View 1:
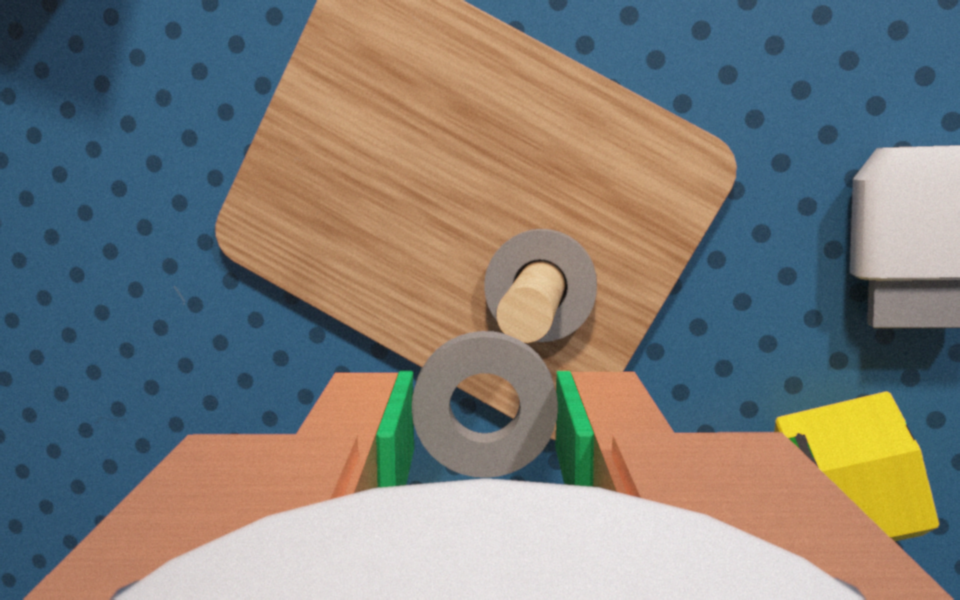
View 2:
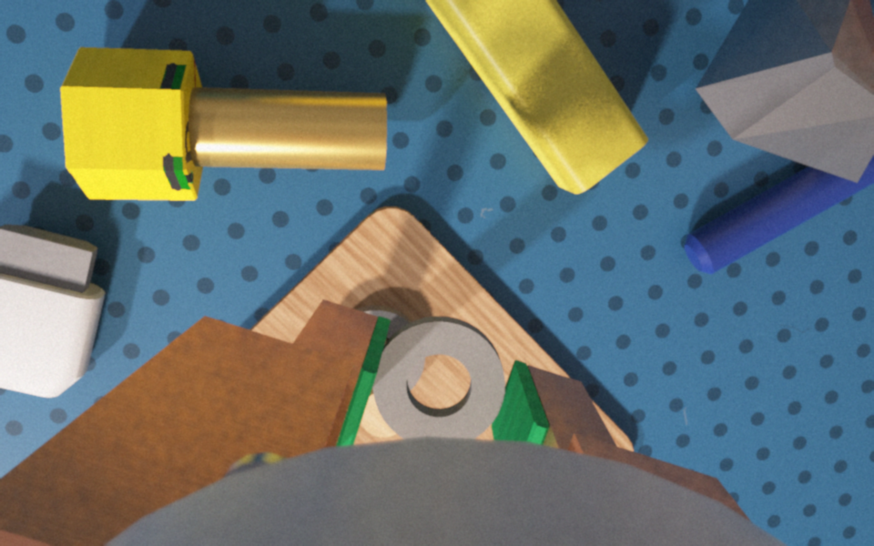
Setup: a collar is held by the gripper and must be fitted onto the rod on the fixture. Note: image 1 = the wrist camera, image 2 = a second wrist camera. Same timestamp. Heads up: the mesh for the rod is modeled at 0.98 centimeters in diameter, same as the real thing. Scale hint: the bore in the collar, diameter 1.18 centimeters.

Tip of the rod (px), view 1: (524, 315)
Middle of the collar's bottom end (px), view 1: (484, 399)
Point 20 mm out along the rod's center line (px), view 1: (512, 338)
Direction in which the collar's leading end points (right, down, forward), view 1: [0.00, -0.17, 0.98]
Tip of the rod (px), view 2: (384, 414)
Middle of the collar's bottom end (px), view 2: (439, 378)
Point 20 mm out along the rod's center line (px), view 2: (392, 459)
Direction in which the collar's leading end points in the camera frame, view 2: [0.00, -0.17, 0.98]
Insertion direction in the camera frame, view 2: [-0.13, -0.23, 0.97]
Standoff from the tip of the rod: 9.1 mm
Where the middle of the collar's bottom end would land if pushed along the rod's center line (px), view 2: (433, 361)
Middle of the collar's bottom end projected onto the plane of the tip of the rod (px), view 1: (491, 386)
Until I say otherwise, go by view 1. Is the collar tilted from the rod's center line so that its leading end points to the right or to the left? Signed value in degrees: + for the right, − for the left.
-8
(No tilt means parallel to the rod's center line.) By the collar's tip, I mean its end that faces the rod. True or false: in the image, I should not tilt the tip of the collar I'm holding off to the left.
True
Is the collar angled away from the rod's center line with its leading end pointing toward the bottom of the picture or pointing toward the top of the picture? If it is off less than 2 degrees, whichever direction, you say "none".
none
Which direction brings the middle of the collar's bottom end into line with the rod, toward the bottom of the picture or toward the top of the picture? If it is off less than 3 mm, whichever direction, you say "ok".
Up
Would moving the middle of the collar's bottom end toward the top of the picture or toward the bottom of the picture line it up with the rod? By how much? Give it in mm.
13.0 mm up
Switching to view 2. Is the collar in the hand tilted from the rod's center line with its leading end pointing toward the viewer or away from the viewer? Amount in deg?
5 degrees away
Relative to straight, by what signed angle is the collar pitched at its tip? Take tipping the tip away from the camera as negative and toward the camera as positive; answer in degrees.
-5°
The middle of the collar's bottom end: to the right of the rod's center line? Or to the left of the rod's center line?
Right
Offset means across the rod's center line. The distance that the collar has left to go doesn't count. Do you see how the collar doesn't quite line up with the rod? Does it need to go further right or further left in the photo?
It needs to go further left.
